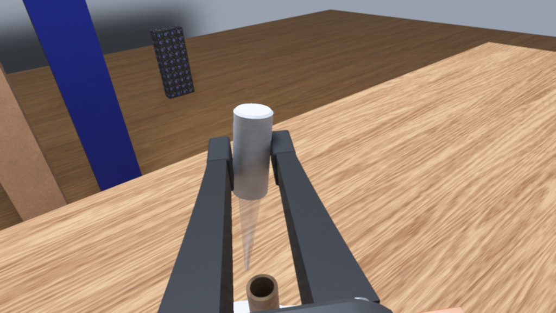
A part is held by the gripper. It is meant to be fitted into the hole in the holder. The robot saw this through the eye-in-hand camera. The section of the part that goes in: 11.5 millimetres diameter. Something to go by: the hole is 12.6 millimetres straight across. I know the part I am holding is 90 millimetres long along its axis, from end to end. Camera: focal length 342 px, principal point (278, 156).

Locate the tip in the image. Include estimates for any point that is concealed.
(246, 268)

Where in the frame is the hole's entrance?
(261, 286)

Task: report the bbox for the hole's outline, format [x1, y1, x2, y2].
[249, 276, 273, 297]

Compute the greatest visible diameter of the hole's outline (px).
24 px

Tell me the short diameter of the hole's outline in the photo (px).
20 px

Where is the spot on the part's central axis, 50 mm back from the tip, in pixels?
(250, 190)

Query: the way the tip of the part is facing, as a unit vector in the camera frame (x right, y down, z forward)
[-0.07, 0.89, 0.45]

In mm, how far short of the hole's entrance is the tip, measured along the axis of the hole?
2.2 mm

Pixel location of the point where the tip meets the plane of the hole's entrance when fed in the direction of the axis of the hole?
(247, 271)

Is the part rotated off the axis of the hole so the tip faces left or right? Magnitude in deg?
left, 8°

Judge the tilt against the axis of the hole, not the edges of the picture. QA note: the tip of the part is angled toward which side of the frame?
Left

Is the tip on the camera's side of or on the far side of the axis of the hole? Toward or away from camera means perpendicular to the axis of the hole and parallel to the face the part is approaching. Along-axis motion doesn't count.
far side

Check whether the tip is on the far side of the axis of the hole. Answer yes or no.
yes

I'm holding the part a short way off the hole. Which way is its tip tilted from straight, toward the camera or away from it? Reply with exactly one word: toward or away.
toward

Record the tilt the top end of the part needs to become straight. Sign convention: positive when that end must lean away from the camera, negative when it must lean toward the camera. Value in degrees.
-3°

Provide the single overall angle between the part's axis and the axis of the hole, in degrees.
9°
